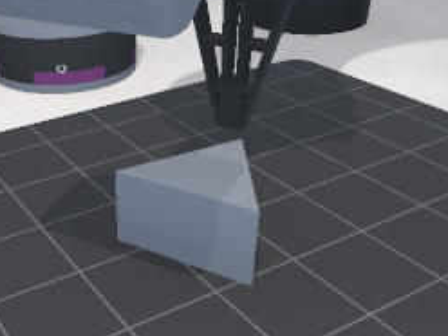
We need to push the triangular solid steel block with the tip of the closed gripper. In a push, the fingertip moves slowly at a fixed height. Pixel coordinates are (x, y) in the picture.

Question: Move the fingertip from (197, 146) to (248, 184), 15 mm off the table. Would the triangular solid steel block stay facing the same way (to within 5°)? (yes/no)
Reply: no
